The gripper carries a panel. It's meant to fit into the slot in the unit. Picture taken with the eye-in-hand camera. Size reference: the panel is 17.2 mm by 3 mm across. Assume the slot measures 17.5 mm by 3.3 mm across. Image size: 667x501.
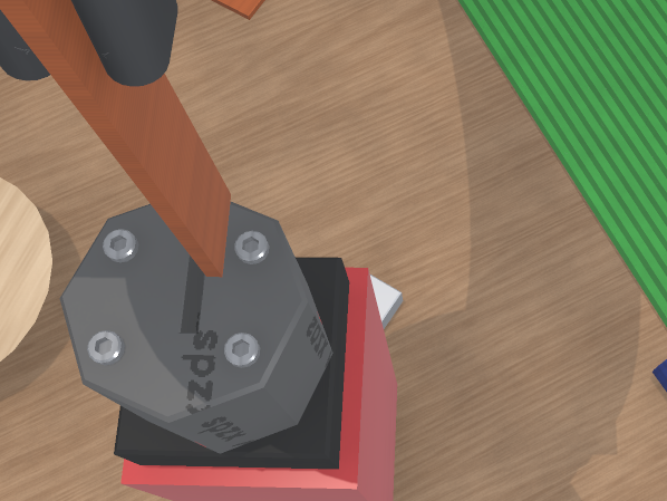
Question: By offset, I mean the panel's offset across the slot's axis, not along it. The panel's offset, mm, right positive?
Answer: 6.3 mm

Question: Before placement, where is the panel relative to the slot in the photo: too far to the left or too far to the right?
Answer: It's too far to the right.

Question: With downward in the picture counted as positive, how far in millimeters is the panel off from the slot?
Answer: -8.4 mm

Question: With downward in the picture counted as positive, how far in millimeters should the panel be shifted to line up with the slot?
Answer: +8.4 mm

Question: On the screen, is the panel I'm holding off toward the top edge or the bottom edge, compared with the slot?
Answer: top
